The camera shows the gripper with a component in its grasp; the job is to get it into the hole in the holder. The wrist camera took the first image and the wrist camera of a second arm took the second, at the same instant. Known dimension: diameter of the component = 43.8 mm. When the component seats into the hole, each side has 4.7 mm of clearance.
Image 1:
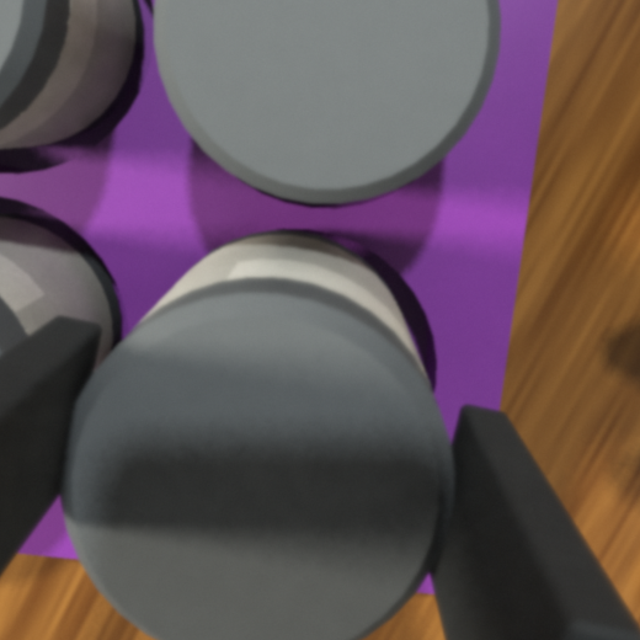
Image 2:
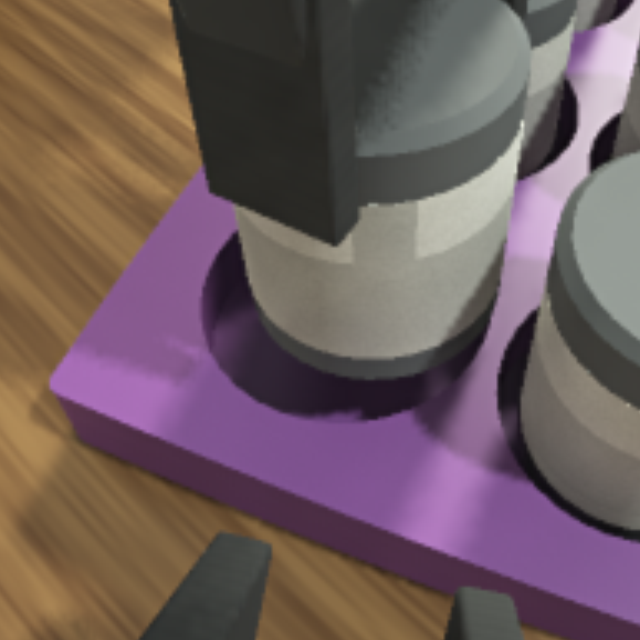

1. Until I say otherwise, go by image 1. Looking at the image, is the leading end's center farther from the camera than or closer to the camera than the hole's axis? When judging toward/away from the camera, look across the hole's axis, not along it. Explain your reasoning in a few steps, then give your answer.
Image 1: leading end at (283, 349), hole at (293, 370)
Image 2: leading end at (375, 280), hole at (345, 293)
Let g be the gap along the axis, d the offset away from image 1's camera, and s the offset to the right in image 1
s ≈ -2.4 mm
In image 1 it looks -3.5 mm out along the axis: 0.32 g + 0.95 d + 0.03 s = -3.5
In image 2 it looks 2.0 mm out along the axis: 0.61 g + 0.41 d - 0.68 s = 2.0
Solving: g = 3.9 mm, d = -4.9 mm
Answer: Closer
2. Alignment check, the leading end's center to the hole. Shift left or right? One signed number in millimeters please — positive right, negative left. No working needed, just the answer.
2.4
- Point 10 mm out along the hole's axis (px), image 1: (291, 389)
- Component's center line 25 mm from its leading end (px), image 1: (274, 399)
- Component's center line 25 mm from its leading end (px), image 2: (372, 181)
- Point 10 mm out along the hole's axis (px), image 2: (343, 258)
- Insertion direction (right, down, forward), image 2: [-0.02, 0.52, 0.85]
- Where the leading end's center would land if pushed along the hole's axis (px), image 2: (376, 293)
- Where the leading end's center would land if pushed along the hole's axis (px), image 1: (284, 343)
